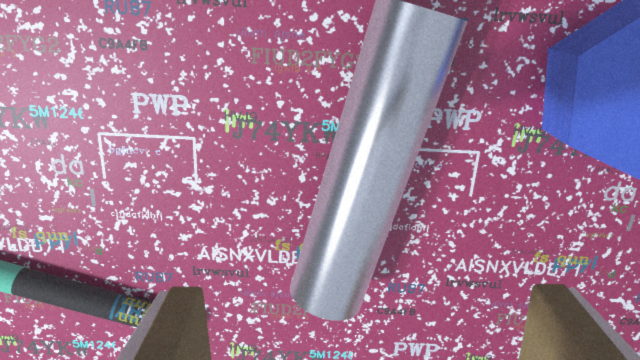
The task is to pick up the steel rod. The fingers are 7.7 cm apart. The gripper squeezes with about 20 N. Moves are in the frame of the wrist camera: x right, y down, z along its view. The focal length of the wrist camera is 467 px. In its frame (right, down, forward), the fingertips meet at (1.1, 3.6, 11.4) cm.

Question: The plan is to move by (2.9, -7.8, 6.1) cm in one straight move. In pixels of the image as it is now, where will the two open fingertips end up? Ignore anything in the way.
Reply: (325, 69) and (530, 67)

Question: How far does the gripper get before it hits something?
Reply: All the way

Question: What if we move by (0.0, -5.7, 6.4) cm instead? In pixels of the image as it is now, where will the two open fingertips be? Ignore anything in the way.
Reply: (248, 125) and (450, 123)

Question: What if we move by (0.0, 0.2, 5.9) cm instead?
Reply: (246, 283) and (454, 282)
